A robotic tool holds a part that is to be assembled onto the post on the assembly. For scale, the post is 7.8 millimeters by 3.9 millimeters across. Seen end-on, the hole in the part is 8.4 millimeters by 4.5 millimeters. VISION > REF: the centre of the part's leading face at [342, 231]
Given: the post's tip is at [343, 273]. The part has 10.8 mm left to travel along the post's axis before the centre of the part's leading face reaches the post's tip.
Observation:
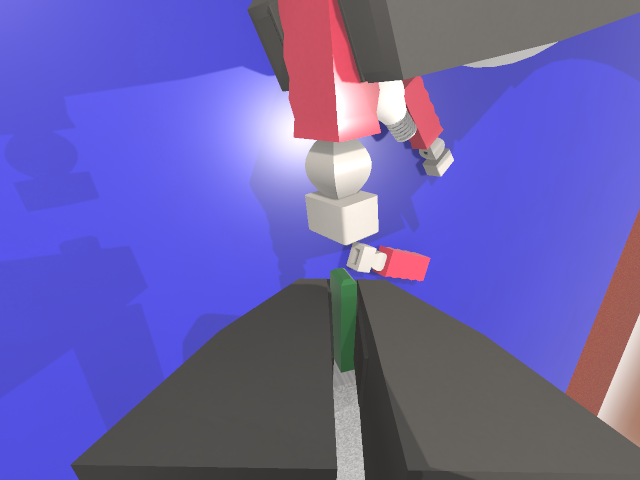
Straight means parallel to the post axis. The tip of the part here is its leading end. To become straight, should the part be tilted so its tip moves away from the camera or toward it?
It should be tilted so its tip moves toward the camera.
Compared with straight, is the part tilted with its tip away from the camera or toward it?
It's tilted with its tip away from the camera.
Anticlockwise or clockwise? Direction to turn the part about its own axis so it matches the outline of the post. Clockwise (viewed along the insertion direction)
clockwise
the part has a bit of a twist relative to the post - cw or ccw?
ccw
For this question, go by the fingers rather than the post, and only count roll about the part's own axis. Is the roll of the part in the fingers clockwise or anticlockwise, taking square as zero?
clockwise
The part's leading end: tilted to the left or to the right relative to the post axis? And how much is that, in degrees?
right, 4 degrees
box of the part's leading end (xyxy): [307, 217, 380, 246]
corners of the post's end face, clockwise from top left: [335, 268], [342, 267], [351, 278], [343, 279]
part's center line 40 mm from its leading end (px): [326, 26]
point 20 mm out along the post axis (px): [343, 191]
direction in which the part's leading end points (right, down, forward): [0.10, 0.91, 0.41]
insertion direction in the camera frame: [0.02, 0.92, 0.39]
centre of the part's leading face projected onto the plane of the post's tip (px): [342, 273]
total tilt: 5 degrees
